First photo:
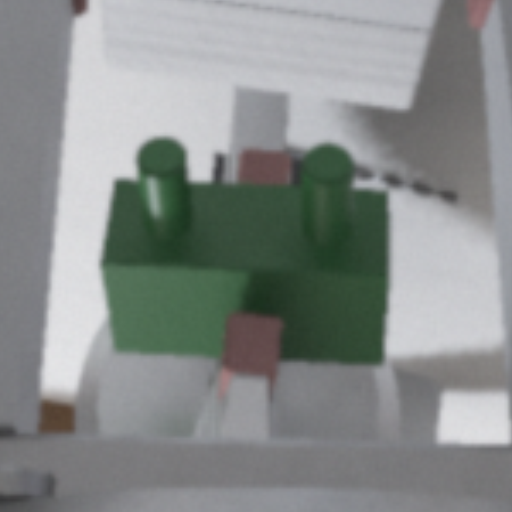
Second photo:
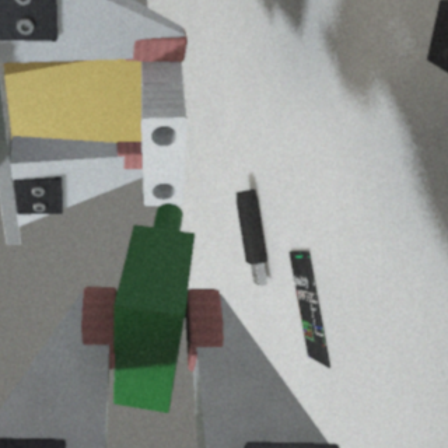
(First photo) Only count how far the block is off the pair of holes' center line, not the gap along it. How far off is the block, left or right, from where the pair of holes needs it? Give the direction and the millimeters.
0.9 mm left
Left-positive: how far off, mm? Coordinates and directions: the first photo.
0.9 mm
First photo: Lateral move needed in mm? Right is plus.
0.9 mm
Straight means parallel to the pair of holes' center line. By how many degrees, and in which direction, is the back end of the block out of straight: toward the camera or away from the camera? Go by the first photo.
9°, toward the camera
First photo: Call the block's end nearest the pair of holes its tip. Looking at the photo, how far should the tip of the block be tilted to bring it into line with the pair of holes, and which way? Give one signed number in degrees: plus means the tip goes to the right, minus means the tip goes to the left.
5°
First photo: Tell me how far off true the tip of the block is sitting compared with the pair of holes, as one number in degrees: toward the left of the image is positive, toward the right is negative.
5°
